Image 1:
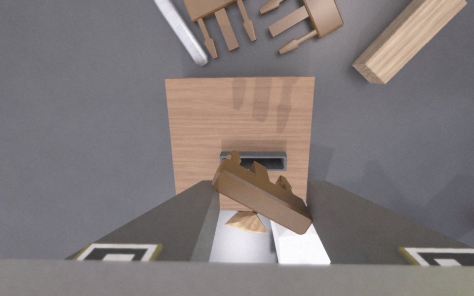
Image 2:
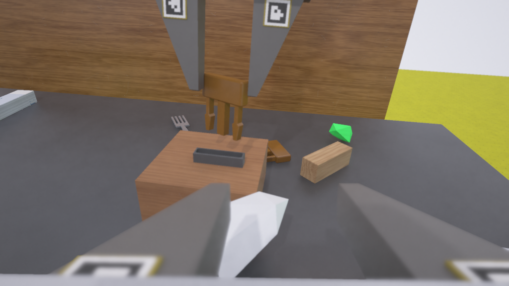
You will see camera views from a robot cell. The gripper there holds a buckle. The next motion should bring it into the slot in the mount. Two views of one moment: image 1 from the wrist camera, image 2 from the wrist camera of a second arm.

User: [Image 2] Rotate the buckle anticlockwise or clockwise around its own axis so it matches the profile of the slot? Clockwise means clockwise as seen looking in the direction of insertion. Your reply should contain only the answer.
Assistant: Anticlockwise
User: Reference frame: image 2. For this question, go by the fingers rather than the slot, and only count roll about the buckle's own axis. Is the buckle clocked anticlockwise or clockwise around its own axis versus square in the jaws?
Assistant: Clockwise
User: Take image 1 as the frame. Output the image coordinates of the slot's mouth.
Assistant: (253, 163)
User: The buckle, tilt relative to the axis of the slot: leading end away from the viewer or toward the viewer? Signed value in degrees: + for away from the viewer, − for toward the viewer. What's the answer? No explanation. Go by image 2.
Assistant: -4
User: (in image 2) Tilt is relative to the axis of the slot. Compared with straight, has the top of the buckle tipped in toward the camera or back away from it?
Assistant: It has tipped 4 degrees back away from the camera.
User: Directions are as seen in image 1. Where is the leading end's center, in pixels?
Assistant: (257, 168)
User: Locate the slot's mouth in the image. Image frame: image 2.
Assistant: (219, 152)
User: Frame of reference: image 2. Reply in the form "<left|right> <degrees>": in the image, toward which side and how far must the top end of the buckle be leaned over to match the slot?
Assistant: left 2
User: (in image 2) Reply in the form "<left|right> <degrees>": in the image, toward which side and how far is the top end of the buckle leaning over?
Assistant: right 2
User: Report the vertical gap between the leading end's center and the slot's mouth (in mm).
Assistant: 16
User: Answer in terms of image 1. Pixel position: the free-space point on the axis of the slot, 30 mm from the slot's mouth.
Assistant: (253, 184)
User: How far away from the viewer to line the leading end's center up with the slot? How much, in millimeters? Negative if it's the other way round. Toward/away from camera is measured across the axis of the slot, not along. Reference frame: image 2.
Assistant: -3
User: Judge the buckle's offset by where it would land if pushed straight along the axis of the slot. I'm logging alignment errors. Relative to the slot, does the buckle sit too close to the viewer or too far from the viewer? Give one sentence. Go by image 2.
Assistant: It sits too far from the viewer.
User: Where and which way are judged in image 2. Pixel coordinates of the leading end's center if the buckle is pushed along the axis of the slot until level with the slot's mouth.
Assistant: (222, 151)
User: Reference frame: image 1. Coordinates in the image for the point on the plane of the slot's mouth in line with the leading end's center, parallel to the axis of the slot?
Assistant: (256, 158)
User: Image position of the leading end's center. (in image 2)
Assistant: (222, 134)
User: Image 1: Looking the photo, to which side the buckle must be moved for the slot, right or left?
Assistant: Left
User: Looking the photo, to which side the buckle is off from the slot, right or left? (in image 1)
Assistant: Right
